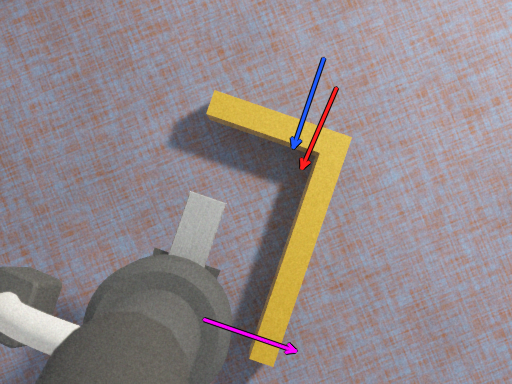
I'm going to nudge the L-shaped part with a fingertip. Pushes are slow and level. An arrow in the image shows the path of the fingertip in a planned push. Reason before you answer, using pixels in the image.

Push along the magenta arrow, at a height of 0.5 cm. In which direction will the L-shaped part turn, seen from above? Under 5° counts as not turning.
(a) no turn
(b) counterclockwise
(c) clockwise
Center of mass: (288, 205)
Path: (204, 319) to (295, 351)
Looking along the push, its line passes 8.3 cm right of the center of mass.
Pushing on the right turns it counterclockwise.
Answer: b
